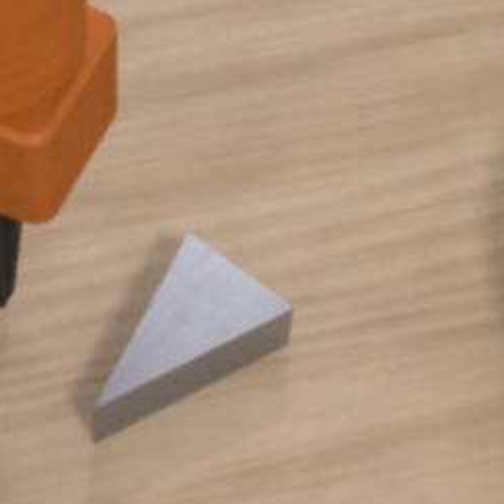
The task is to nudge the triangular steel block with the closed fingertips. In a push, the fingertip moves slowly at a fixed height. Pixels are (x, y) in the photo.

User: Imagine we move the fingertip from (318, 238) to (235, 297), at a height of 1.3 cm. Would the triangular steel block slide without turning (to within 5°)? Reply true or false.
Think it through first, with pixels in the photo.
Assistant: In the photo, it goes mostly left.
The center of mass is at (191, 333). Projected to the push's height, it's at (192, 327).
The push's line passes through the center of mass.
Pushing left, through the center of mass, slides it with almost no turn.
Answer: true
